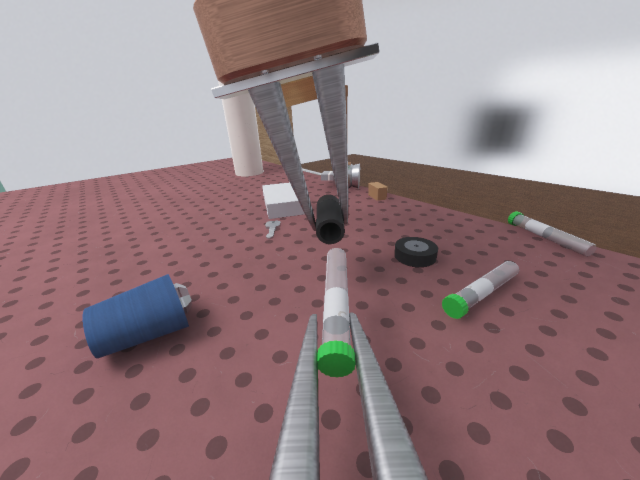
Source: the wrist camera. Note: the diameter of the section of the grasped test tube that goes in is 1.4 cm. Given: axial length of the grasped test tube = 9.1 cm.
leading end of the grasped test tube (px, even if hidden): [336, 255]
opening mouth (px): [330, 232]
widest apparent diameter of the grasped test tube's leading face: 17 px
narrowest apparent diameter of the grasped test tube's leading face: 14 px
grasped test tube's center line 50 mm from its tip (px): [336, 302]
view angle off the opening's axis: 28°
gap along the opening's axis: 24 mm
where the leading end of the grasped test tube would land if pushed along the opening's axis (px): [335, 239]
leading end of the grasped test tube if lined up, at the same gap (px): [331, 247]
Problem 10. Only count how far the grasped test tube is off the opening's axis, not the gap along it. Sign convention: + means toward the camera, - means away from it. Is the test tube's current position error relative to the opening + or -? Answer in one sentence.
The error is -.
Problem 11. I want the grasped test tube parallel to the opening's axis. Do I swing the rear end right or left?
right
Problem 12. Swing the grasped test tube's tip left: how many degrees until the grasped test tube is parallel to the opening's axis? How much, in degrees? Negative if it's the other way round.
3
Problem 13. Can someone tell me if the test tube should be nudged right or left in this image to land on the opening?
It should be nudged left.
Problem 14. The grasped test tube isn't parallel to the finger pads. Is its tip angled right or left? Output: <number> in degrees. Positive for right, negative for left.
4
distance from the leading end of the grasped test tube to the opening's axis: 8 mm
